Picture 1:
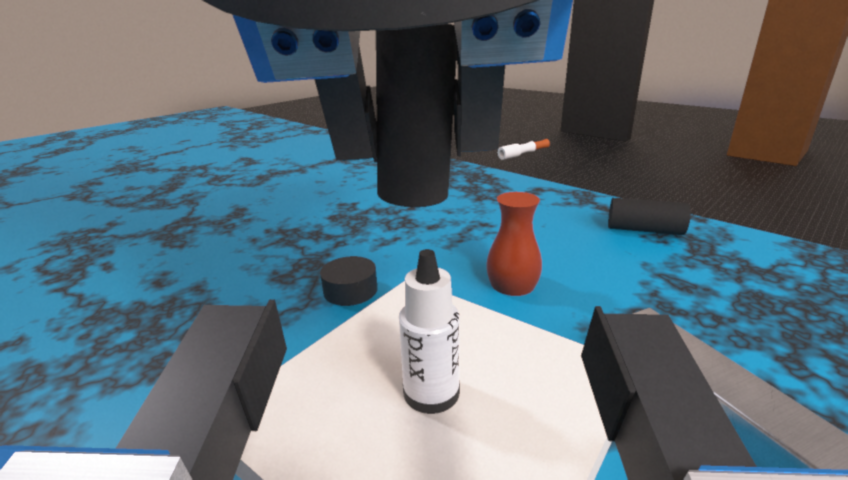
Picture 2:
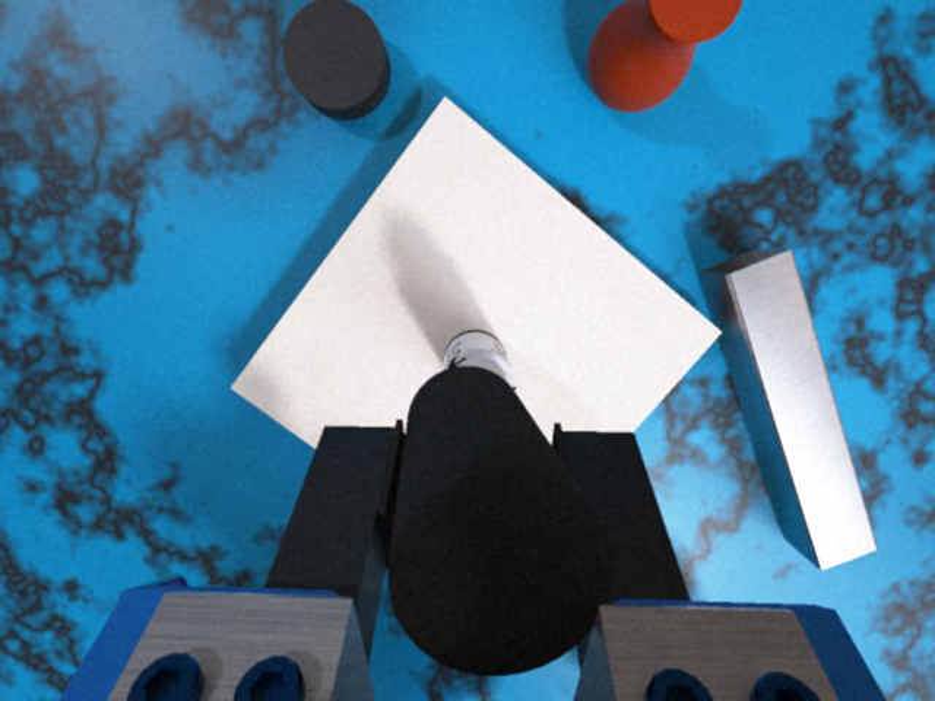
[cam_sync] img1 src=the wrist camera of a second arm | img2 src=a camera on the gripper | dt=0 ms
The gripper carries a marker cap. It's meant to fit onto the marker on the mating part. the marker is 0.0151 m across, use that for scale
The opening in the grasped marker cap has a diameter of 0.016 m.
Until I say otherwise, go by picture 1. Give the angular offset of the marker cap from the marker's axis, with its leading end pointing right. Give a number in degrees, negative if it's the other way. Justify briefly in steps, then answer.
Leading end at x=412, y=194
30 mm back along its center line: x=415, y=82
If it were straight, that would be at x=407, y=82
The difference has a component of 8.1 px right
At about 3.96 px/mm, that's 8.1 / 3.96 = 2.0 mm
Its back end leans asin(2.0 / 30) = 4° that way, so its leading end points left
Answer: -4
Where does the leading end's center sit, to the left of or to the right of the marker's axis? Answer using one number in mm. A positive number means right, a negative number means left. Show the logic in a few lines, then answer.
Leading end at x=412, y=194, marker at x=426, y=252
Gap along the axis ≈ 16.7 mm
Pushed straight on, it lands at x=415, y=247
Its miss has a component of 11.6 px left
Scale that way ≈ 3.4 px/mm
Offset = 11.6 / 3.4 = 3.4 mm
Answer: -3.4
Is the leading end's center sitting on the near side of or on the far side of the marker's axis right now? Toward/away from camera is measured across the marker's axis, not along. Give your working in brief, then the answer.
Picture 1: leading end at x=412, y=194, marker at x=426, y=252
Picture 2: leading end at x=465, y=422, marker at x=481, y=413
Let g be the gap along the axis, d the offset away from picture 1's camera, and s the offset to the right in picture 1
s ≈ -3.4 mm
In picture 1 it looks 16.5 mm out along the axis: 0.88 g + 0.47 d + 0.01 s = 16.5
In picture 2 it looks 1.1 mm out along the axis: 0.3 g - 0.95 d + 0.12 s = 1.1
Solving: g = 16.8 mm, d = 3.7 mm
Answer: far side
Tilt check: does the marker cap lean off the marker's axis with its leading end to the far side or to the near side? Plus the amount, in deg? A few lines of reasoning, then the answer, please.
Leading end at x=412, y=194
30 mm back along its center line: x=415, y=82
If it were straight, that would be at x=407, y=82
The difference has a component of 0.1 px to the far side
At about 0.54 px/mm, that's 0.1 / 0.54 = 0.2 mm
Its back end leans asin(0.2 / 30) = 0° that way
Answer: 0 degrees
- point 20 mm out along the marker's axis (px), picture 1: x=424, y=187
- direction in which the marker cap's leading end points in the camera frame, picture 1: [-0.04, 0.90, 0.44]
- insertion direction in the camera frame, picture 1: [0.03, 0.89, 0.45]
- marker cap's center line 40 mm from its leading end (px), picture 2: x=497, y=553
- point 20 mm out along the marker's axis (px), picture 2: x=486, y=450
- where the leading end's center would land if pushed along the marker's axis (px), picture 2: x=465, y=396
